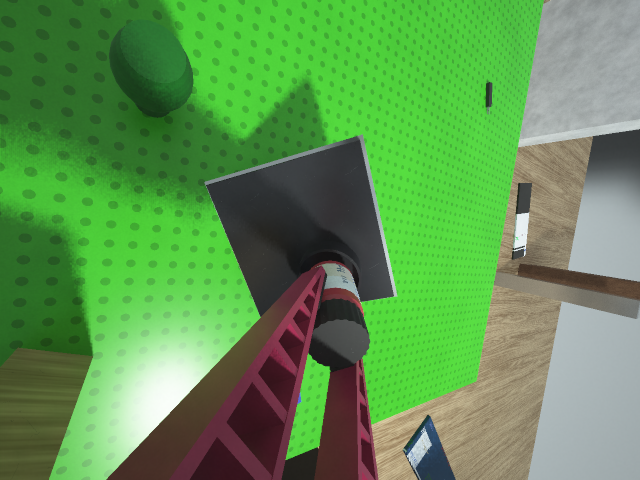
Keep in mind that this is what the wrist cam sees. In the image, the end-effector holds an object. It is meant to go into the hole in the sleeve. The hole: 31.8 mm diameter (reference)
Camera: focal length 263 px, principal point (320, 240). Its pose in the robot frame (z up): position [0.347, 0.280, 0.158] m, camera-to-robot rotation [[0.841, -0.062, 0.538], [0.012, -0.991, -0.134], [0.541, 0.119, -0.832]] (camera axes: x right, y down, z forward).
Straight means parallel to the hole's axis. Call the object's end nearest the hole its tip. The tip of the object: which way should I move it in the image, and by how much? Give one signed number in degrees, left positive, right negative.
-11°
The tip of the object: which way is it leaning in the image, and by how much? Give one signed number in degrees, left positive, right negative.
11°
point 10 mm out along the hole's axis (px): (326, 289)
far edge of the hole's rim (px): (323, 304)
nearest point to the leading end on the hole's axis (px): (327, 281)
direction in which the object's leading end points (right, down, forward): [-0.05, -0.40, 0.92]
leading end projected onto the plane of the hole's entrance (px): (329, 277)
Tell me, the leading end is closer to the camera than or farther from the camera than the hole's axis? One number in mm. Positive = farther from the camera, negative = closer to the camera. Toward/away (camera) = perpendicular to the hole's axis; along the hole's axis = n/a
-1.1
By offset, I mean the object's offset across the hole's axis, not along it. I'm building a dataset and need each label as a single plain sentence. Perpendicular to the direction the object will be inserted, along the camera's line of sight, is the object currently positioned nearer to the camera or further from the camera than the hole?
It is positioned nearer to the camera.
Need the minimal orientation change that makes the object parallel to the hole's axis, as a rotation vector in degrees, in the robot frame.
[-1, -10, -4]
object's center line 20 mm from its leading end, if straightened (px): (324, 301)
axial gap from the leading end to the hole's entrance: 2.1 mm
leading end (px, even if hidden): (328, 279)
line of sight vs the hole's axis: 30°
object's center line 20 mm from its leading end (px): (332, 303)
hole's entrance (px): (328, 279)
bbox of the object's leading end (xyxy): [309, 262, 348, 296]
